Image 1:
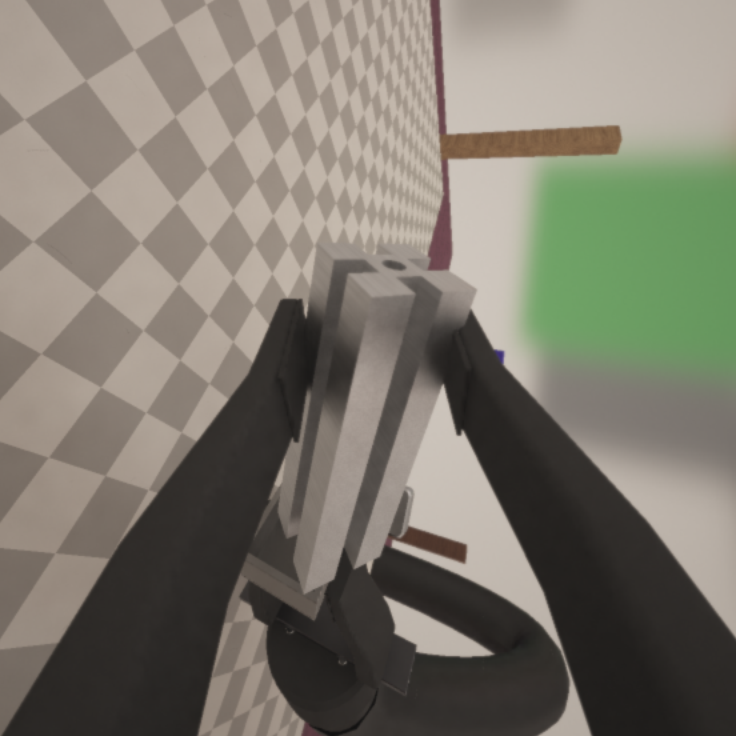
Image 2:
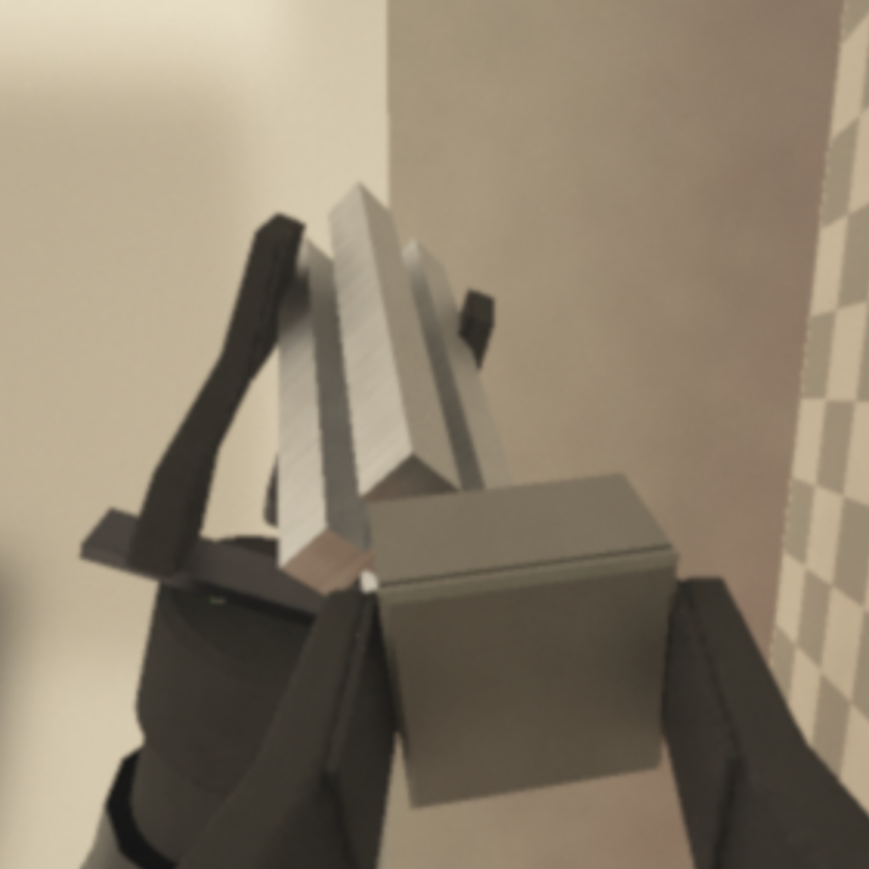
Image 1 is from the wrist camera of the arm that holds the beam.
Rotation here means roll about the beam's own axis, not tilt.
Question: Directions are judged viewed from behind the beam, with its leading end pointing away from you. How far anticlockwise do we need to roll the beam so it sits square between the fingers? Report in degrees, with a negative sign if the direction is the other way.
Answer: -28

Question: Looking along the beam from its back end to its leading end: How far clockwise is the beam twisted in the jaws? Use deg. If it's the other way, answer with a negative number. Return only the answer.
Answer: -28

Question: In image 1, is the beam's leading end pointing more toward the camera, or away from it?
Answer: away

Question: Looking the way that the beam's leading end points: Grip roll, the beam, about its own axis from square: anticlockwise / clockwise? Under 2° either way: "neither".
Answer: anticlockwise
